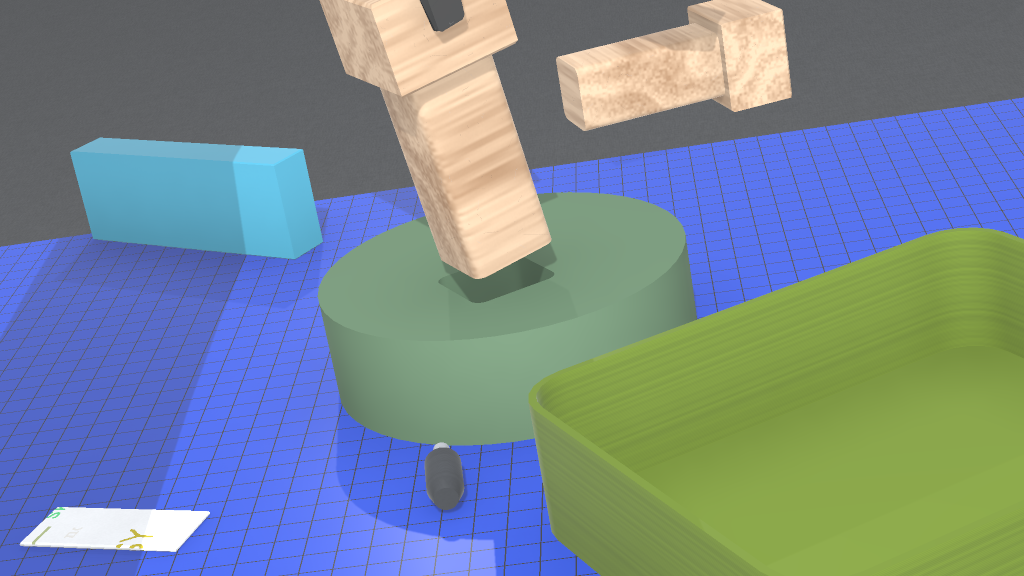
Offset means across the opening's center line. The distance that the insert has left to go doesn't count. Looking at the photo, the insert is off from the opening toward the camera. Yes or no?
No
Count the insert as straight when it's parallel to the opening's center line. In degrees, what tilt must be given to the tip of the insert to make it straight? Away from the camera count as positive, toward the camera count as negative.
-3°
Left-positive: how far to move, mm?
2 mm
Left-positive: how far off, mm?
-2 mm
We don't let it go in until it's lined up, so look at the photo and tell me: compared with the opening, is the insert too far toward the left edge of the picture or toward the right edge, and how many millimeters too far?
Toward the right edge, 2 mm
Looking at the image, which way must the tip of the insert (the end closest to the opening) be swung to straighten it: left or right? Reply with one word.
left
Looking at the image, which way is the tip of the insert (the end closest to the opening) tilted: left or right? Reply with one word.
right
